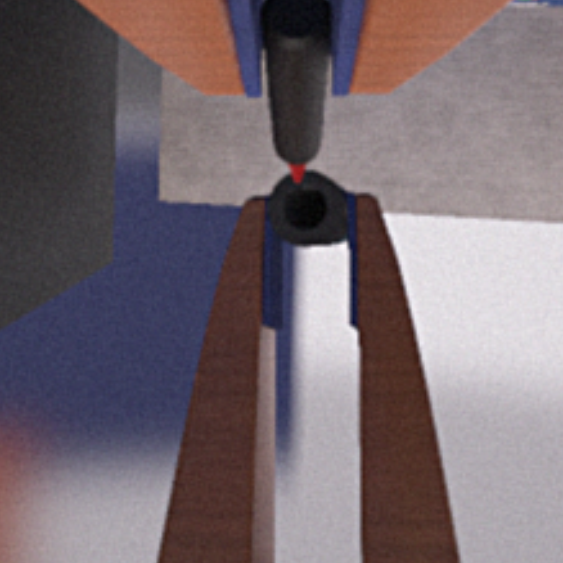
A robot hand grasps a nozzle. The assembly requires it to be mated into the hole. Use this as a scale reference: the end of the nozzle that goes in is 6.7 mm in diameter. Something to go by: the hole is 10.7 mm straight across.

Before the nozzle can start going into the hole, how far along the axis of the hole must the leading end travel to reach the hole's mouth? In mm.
Can't tell exactly from nearly end-on: roughly 1 to 21 mm. A look from the side would settle it.

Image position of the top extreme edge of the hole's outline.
(305, 185)

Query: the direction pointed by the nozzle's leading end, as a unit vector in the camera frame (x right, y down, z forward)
[0.02, 0.34, 0.94]

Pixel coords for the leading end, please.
(297, 180)

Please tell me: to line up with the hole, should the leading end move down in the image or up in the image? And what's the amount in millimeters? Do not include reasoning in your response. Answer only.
Down, 5.7 mm

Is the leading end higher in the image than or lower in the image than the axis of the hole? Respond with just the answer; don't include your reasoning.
Higher

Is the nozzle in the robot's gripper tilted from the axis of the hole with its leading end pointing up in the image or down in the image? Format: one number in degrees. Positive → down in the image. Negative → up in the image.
9

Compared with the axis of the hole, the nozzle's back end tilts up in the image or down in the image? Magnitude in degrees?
Up, 9°

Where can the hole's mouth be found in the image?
(305, 208)

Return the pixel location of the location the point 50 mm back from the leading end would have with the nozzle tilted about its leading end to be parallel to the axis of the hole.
(251, 157)

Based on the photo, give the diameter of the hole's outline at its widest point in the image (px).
45 px

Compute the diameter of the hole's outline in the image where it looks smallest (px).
44 px

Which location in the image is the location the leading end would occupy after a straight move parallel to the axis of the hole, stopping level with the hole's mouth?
(305, 184)

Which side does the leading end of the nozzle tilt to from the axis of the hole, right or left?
Left

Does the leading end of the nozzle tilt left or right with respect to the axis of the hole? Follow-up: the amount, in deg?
Left, 8°

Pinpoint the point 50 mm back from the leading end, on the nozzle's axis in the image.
(297, 108)

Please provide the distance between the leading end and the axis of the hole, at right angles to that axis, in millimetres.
5.7 mm
